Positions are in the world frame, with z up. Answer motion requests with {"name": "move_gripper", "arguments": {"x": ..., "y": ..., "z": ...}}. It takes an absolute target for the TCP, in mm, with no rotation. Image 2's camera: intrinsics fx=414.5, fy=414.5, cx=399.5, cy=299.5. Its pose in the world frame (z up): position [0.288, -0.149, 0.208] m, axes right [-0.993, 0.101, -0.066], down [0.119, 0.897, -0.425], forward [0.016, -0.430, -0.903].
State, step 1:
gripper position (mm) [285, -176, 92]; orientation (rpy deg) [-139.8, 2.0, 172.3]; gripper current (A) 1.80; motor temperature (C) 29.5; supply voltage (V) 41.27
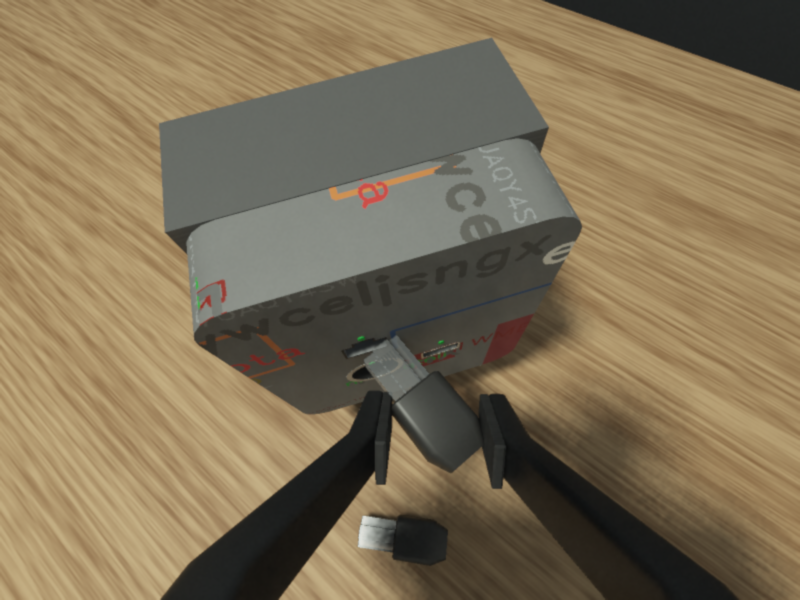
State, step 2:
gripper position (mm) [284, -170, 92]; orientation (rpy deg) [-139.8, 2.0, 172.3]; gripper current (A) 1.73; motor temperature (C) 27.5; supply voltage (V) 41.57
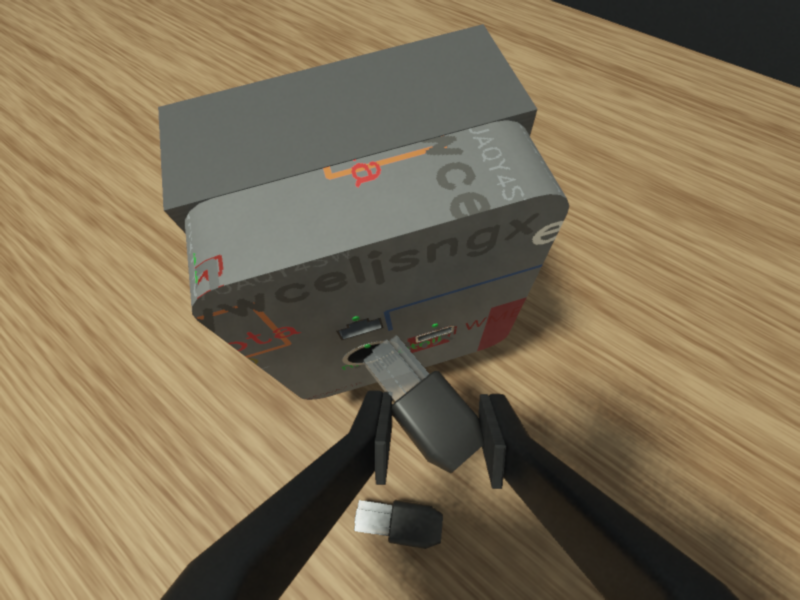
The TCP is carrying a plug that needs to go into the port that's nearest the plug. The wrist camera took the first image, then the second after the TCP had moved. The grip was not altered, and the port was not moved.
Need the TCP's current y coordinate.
-170
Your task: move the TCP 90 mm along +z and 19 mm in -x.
{"name": "move_gripper", "arguments": {"x": 265, "y": -170, "z": 182}}
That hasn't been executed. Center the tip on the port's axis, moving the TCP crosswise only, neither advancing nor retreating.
{"name": "move_gripper", "arguments": {"x": 288, "y": -169, "z": 92}}
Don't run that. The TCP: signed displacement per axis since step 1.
[-1, 6, 0]
